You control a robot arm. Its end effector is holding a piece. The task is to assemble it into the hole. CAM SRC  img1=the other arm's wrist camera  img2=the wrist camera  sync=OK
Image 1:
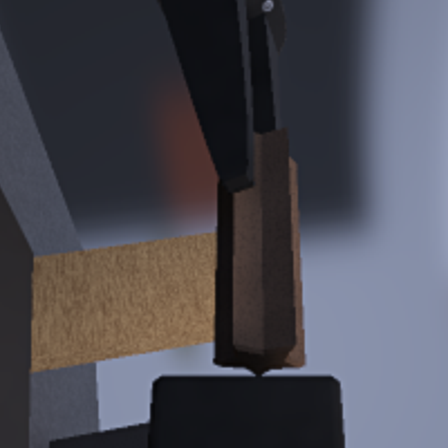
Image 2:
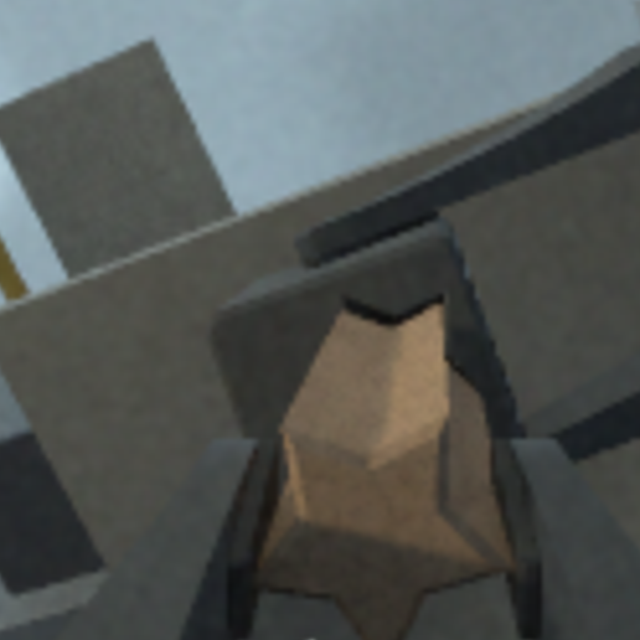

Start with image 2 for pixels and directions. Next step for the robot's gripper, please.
Turn the piece 3° clockwise, as seen from its back end. Then push it straight in.
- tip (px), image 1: (261, 363)
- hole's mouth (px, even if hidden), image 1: (261, 392)
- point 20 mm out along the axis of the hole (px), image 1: (260, 329)
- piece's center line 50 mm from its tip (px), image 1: (259, 221)
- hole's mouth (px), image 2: (397, 364)
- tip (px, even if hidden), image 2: (397, 374)
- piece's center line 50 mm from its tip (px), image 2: (385, 455)
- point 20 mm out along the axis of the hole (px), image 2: (393, 389)
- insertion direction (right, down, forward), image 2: [0.05, -0.01, 1.00]
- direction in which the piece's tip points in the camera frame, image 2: [0.05, -0.01, 1.00]
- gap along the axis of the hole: 9.0 mm
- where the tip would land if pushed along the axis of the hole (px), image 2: (398, 364)
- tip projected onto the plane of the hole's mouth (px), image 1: (261, 392)
